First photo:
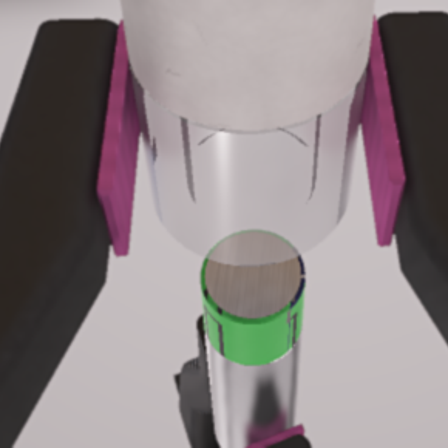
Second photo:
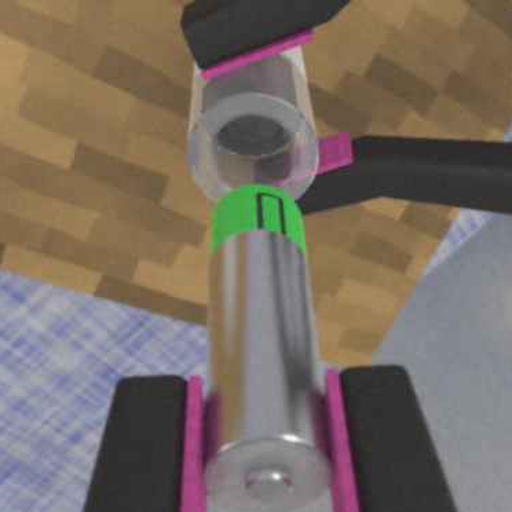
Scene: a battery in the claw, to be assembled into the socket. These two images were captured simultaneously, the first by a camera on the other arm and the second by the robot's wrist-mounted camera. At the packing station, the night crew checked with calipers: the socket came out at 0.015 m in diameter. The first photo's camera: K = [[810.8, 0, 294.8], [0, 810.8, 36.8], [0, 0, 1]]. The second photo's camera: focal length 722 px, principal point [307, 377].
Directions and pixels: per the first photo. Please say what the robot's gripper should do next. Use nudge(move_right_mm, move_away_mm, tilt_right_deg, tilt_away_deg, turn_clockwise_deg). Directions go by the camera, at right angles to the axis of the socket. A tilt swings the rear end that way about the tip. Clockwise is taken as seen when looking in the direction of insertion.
nudge(0.0, 0.0, 0, 0, 0)
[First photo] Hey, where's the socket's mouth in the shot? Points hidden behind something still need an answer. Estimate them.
[251, 179]
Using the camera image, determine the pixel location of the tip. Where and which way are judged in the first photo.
[253, 273]
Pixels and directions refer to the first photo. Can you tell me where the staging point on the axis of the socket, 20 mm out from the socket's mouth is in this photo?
[253, 269]
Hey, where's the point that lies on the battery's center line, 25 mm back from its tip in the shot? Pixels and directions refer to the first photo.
[254, 357]
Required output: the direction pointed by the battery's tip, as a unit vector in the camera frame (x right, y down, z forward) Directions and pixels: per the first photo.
[0.03, -0.73, -0.69]
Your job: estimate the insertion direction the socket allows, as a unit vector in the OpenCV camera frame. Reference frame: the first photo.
[0.03, -0.73, -0.69]
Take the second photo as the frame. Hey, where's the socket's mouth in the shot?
[253, 158]
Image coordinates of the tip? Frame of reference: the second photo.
[256, 223]
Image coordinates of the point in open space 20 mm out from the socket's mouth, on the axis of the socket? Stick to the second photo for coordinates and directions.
[256, 220]
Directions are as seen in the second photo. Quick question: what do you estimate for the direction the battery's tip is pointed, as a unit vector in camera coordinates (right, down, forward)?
[-0.08, -0.71, 0.71]
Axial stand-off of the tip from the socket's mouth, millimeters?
20.8 mm
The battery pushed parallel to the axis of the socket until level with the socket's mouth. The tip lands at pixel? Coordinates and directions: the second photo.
[253, 158]
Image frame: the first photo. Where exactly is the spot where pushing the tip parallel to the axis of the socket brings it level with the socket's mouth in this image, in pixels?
[251, 179]
